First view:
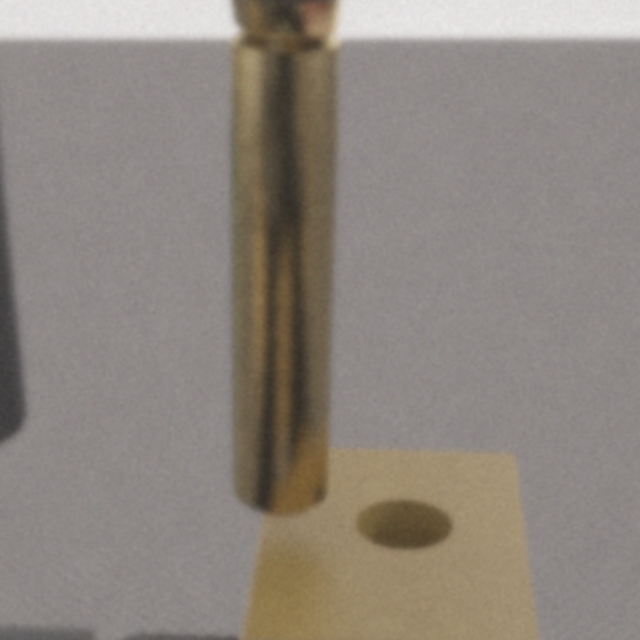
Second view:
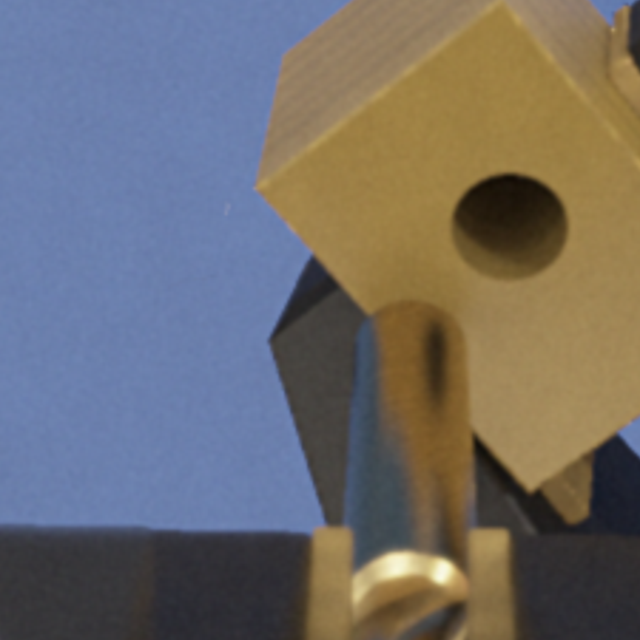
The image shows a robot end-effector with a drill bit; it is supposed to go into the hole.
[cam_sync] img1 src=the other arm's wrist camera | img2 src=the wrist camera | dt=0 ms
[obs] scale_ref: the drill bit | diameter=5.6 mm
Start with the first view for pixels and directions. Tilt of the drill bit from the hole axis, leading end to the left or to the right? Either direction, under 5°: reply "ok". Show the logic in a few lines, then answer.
Leading end at [280, 497]
20 mm back along its center line: [283, 165]
If it were straight, that would be at [276, 165]
The difference has a component of 7.9 px to the right
At about 19.1 px/mm, that's 7.9 / 19.1 = 0.4 mm
Its rear end leans asin(0.4 / 20) = 1° that way, so its leading end points to the left
Answer: ok
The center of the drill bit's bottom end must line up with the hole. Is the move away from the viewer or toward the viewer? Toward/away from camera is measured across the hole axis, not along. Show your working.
The first view: leading end at [280, 497], hole at [404, 524]
The second view: leading end at [410, 347], hole at [509, 227]
Let g be the gap along the axis, d the offset away from the first view's camera, and s the offset to the right in the first view
s ≈ -7.3 mm
In the first view it looks 1.3 mm out along the axis: 0.86 g + 0.51 d + 0.03 s = 1.3
In the second view it looks 5.7 mm out along the axis: 0.37 g - 0.73 d - 0.57 s = 5.7
Solving: g = 2.3 mm, d = -0.9 mm
Answer: away
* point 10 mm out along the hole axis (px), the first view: [408, 372]
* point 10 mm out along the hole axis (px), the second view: [513, 307]
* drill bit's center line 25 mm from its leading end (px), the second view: [410, 597]
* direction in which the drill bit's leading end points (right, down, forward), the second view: [0.07, -0.34, 0.94]
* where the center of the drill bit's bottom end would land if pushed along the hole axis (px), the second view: [411, 328]
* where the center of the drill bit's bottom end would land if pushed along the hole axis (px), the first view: [280, 530]
